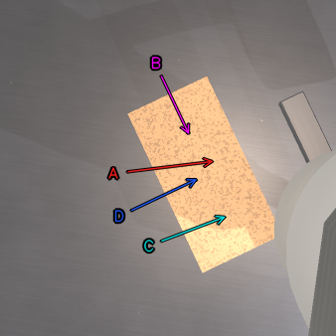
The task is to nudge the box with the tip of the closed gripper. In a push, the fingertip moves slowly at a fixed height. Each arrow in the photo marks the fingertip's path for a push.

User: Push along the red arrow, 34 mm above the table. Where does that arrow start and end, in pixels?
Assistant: From (127, 171) to (211, 161)

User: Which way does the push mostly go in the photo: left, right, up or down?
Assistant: right

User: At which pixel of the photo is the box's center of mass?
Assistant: (209, 174)

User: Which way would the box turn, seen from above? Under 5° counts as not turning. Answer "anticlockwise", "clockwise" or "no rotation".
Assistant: clockwise
